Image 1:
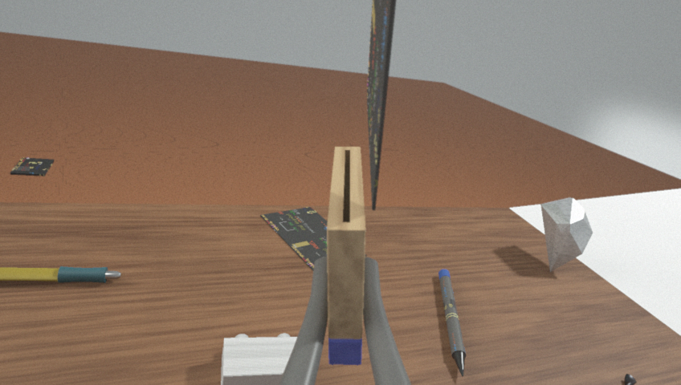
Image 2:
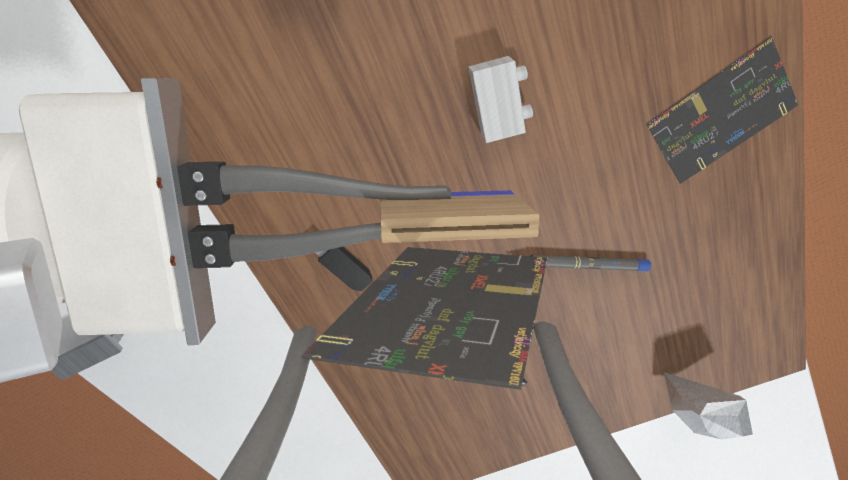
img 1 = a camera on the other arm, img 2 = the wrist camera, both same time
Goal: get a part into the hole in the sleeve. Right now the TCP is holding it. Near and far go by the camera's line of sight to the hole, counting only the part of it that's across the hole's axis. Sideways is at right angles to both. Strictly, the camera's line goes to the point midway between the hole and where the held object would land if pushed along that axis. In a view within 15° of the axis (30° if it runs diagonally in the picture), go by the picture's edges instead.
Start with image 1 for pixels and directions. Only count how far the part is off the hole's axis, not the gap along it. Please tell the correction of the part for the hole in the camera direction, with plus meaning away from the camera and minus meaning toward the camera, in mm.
-4 mm

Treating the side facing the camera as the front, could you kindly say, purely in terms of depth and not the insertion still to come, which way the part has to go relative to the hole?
Toward the front

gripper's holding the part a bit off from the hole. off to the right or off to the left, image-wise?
to the right

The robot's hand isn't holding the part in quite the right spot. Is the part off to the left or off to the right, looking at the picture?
It's off to the right.

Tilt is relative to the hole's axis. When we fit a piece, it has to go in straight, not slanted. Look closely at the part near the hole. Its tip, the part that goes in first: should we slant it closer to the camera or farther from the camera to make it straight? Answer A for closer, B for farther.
A

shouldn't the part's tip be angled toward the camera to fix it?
yes
